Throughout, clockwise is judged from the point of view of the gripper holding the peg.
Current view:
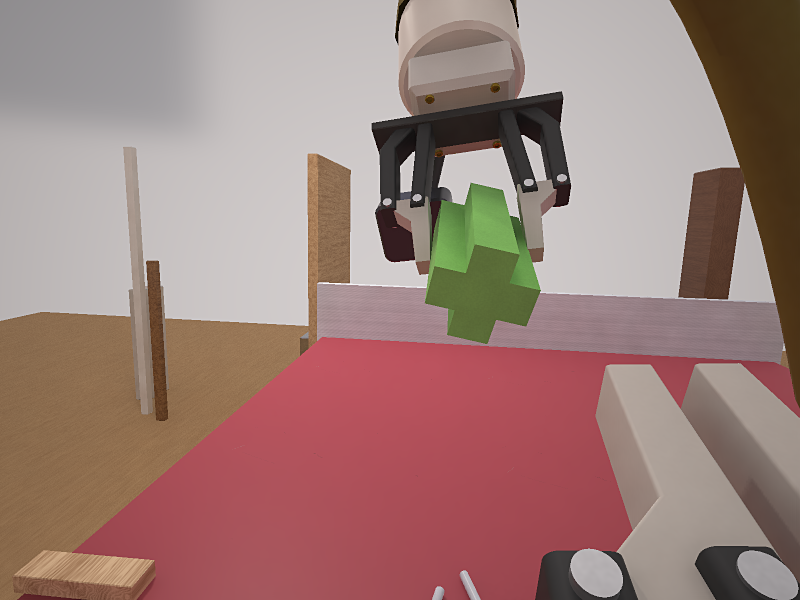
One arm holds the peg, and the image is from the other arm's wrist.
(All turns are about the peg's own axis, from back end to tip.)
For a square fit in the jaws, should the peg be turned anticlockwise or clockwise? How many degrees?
21.1° clockwise
